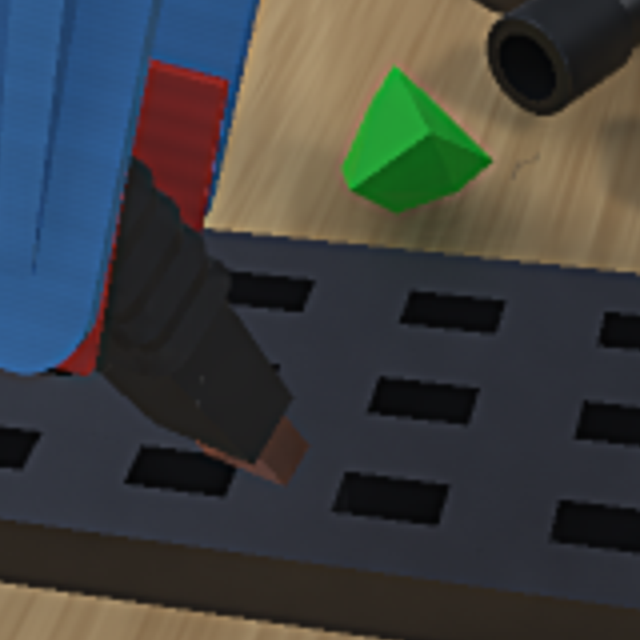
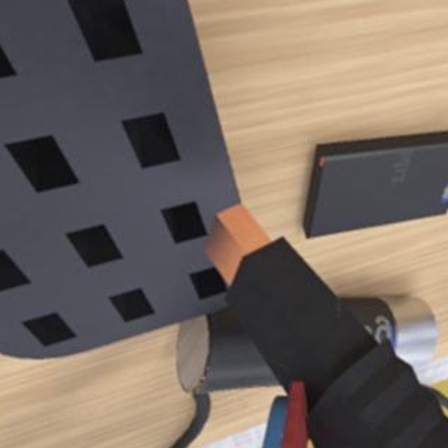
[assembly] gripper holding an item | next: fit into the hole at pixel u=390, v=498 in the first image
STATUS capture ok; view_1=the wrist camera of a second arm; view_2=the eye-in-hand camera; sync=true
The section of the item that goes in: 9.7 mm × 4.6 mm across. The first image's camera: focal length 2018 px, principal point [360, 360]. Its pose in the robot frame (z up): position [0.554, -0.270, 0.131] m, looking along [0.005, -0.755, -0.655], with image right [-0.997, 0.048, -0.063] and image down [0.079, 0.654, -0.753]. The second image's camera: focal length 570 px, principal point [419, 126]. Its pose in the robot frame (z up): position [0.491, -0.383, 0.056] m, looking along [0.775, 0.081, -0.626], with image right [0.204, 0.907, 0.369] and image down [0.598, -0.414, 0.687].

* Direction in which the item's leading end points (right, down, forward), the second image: [-0.67, -0.67, 0.32]
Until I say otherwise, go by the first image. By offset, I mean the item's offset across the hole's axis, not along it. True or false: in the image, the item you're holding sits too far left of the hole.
True
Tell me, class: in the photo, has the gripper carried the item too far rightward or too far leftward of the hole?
It has carried it too far leftward.
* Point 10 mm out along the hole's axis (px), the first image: [385, 426]
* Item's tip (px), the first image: [259, 451]
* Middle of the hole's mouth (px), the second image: [152, 141]
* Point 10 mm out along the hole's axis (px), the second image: [157, 190]
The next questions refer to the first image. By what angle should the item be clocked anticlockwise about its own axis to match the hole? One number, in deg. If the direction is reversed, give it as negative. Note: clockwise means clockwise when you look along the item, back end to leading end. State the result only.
+21
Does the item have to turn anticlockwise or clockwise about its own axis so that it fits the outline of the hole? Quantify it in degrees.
Anticlockwise, 21°
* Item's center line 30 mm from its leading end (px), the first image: [124, 298]
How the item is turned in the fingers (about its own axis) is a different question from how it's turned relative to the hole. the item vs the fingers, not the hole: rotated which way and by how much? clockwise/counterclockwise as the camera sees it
clockwise, 31°
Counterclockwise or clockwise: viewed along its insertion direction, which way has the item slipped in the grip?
It has slipped clockwise in the grip.
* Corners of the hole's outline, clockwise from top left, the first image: [345, 471], [450, 484], [438, 526], [330, 512]
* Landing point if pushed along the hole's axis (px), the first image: [270, 532]
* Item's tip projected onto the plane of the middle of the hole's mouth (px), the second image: [212, 174]
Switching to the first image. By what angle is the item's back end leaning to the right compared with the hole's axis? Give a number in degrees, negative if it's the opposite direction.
-18
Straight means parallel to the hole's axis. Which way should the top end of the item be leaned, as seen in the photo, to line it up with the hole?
Right
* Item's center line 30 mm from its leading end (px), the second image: [338, 379]
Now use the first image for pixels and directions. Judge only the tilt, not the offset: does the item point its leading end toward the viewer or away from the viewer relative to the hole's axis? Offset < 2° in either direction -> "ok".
Away
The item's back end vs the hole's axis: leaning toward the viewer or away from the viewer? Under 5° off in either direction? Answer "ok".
Toward
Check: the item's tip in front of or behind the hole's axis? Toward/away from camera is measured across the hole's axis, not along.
In front
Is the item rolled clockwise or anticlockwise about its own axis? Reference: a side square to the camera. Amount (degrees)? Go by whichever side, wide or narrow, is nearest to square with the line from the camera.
Anticlockwise, 22°
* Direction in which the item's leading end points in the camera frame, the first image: [0.34, 0.46, 0.82]
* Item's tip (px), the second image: [222, 226]
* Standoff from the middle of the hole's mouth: 11 mm
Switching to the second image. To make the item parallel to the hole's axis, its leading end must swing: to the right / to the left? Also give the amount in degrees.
Right, 23°
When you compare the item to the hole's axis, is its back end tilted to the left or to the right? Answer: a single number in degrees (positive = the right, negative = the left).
+23
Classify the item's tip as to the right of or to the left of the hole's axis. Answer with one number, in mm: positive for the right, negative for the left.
+8
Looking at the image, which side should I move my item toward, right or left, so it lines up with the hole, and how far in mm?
Left, 8 mm
